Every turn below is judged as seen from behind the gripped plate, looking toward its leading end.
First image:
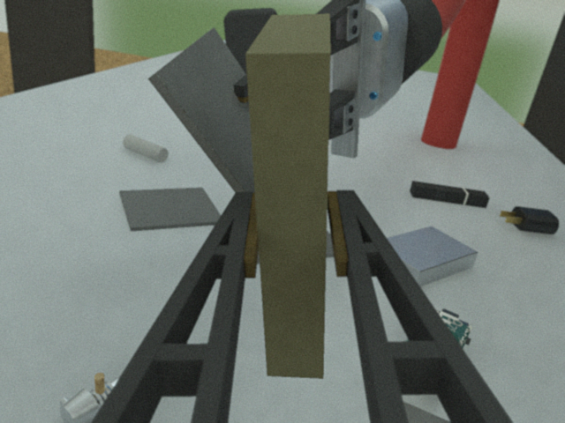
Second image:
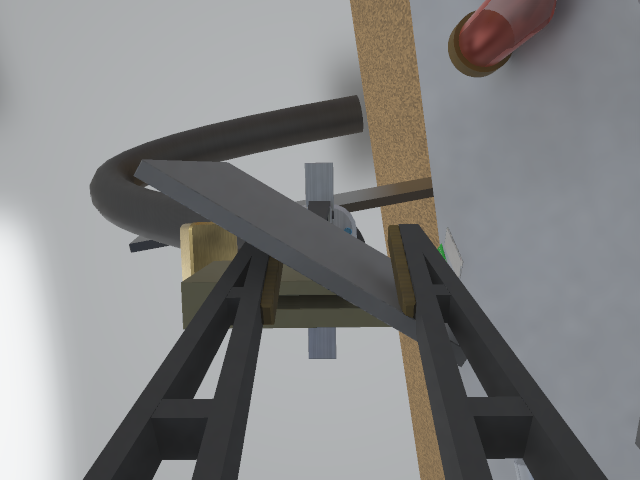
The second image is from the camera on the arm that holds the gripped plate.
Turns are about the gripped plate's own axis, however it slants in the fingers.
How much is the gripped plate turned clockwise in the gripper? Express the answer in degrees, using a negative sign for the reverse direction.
32
